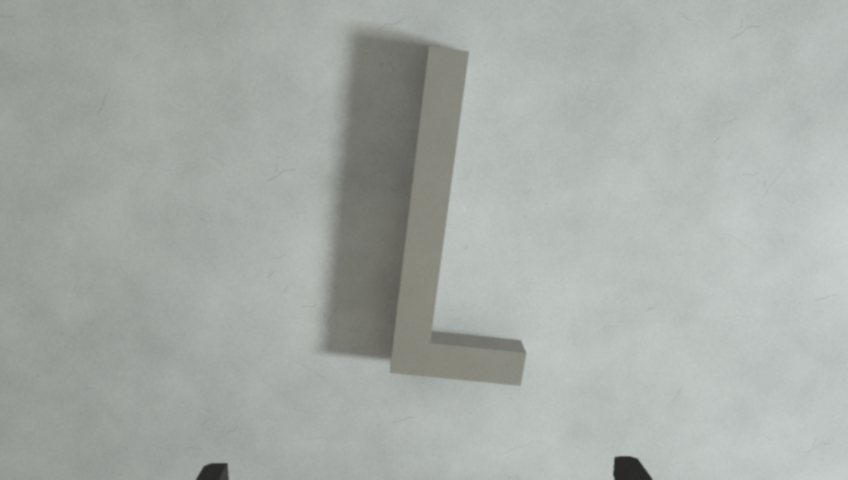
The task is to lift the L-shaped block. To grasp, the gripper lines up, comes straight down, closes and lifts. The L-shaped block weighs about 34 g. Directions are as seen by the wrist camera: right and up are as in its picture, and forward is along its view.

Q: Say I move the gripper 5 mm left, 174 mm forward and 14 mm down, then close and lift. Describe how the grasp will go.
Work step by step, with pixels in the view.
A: Open fingertips: [326, 374] and [495, 371]
Their height above the table: 3 mm
Way in: a finger hits the L-shaped block at [498, 378].
Answer: A finger hits the L-shaped block on the way in.
